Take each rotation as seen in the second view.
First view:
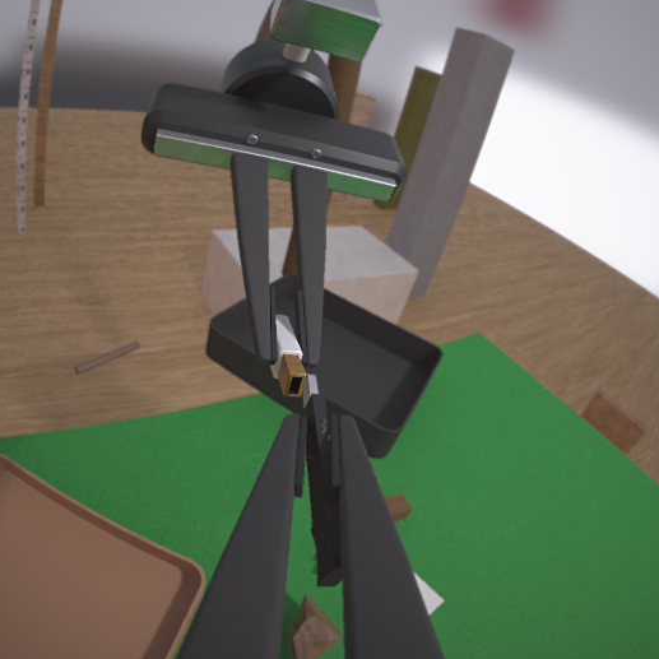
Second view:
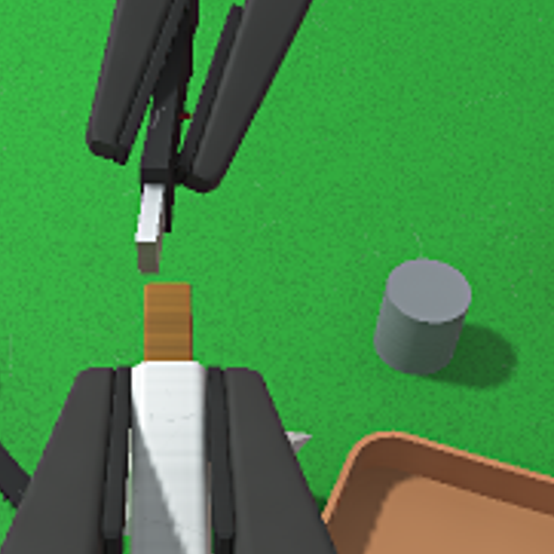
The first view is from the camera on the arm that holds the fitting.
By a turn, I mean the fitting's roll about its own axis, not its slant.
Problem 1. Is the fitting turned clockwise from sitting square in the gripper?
No

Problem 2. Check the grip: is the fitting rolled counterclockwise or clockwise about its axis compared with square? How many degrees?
18° counterclockwise

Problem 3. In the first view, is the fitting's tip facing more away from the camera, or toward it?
Away
